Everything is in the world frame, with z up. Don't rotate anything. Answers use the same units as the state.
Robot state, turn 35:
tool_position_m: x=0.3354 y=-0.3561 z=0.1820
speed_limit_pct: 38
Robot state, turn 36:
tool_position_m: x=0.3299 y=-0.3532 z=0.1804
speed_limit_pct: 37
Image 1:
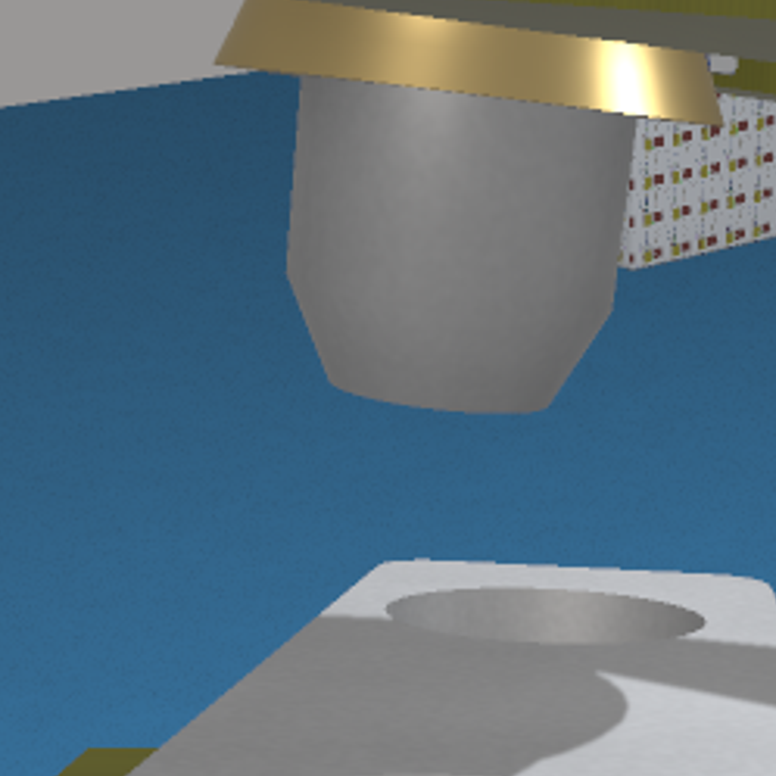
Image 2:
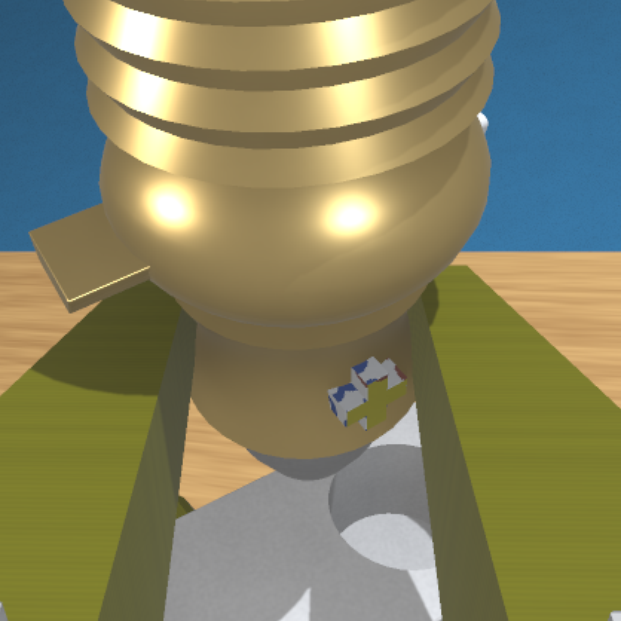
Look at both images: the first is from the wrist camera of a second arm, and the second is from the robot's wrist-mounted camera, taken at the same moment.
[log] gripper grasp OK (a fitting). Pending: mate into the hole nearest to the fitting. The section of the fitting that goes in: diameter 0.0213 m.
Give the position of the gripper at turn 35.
x=0.3354 y=-0.3561 z=0.1820
